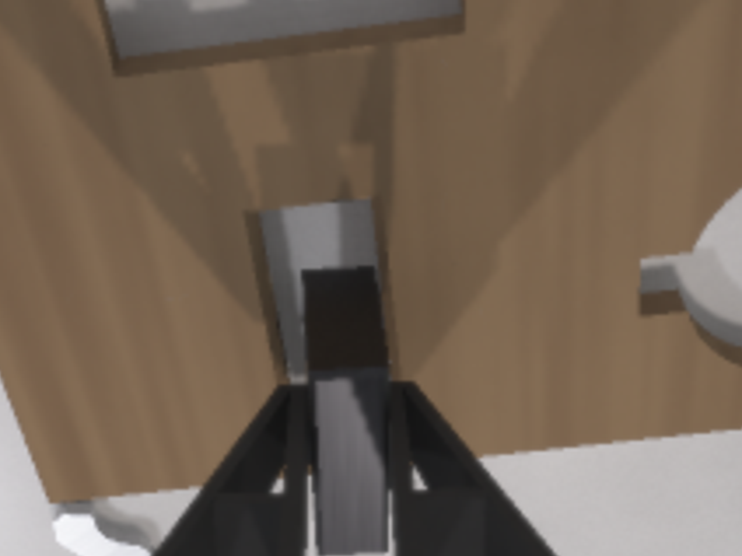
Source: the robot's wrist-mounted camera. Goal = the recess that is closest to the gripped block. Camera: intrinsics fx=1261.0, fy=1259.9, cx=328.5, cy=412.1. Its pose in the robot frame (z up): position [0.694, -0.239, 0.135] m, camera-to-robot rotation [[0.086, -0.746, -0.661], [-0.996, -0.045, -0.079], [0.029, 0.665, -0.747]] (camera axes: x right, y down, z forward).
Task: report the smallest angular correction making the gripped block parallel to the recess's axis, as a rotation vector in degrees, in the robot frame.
[-1, -2, 0]

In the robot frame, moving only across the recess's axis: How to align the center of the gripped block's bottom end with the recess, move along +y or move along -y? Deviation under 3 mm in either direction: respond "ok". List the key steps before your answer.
Move right ≈ -1.0 mm, along [0.13, -0.99, 0.00]
Move farther from the camera ≈ -4.3 mm, along [-0.99, -0.13, 0.00]
y: -1.0 × -0.99 + -4.3 × -0.13 = 1.5 mm
Answer: ok

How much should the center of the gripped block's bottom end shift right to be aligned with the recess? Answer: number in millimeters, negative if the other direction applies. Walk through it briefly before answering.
Leading end at [340, 359], recess at [330, 324]
Gap along the axis ≈ 2.0 mm
Pushed straight in, it lands at [339, 349]
Its miss has a component of 7.8 px right
Scale that way ≈ 7.67 px/mm
Offset = 7.8 / 7.67 = 1.0 mm
Answer: -1.0

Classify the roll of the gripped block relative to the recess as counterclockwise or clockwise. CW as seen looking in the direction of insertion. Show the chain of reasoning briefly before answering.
Across its leading end, its midline runs from [311, 360] to [368, 357]
Matched to the recess, that would run from [311, 362] to [368, 355]
So it's rolled about 6° clockwise
Answer: clockwise

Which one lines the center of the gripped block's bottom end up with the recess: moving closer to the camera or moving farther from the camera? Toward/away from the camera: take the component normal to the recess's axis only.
closer

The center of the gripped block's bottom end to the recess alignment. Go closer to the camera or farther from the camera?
closer

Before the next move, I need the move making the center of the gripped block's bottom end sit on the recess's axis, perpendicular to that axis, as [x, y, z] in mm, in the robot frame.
[4.2, 1.6, 0.0]

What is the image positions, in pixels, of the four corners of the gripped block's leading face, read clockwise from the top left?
[307, 271], [367, 267], [368, 438], [315, 441]

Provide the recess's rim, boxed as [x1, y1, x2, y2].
[255, 204, 395, 427]

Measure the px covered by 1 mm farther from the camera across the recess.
6.1

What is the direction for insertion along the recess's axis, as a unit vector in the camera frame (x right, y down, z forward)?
[-0.03, -0.66, 0.75]

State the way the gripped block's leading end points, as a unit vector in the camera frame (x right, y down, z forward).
[-0.05, -0.64, 0.77]

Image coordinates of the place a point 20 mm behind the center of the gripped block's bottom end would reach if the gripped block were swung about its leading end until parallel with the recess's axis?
[346, 466]
